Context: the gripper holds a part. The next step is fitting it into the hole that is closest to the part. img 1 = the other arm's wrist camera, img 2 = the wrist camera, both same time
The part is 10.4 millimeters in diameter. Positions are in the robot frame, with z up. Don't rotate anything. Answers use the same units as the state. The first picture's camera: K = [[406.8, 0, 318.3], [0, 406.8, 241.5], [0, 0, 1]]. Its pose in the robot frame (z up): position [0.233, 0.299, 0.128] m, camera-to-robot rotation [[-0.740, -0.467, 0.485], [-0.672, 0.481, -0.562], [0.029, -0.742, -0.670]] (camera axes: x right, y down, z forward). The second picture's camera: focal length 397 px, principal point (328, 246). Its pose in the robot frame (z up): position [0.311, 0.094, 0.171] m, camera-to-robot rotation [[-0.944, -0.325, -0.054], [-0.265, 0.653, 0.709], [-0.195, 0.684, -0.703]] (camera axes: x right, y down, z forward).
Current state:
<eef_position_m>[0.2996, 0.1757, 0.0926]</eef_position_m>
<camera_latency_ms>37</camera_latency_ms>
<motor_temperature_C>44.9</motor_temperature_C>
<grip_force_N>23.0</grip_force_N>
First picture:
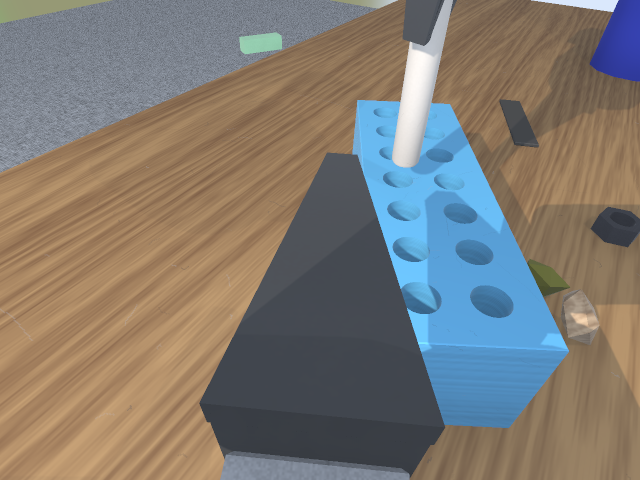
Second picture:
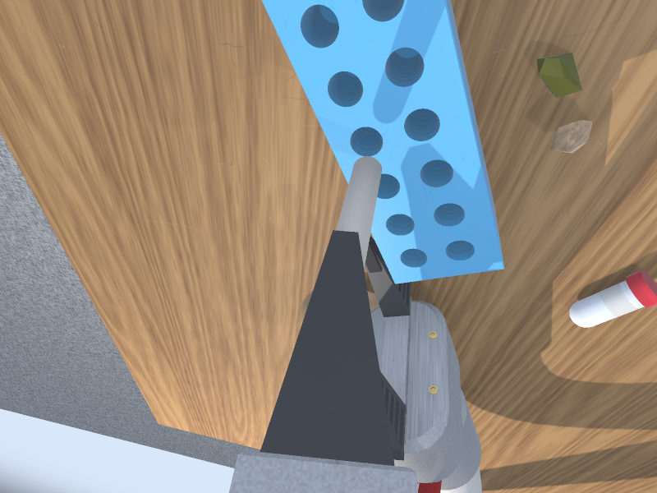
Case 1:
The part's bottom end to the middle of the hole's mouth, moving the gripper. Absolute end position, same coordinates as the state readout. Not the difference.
[0.3027, 0.1728, 0.0814]
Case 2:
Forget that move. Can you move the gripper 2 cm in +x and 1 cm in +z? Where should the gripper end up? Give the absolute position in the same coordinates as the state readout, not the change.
[0.3196, 0.1757, 0.1026]
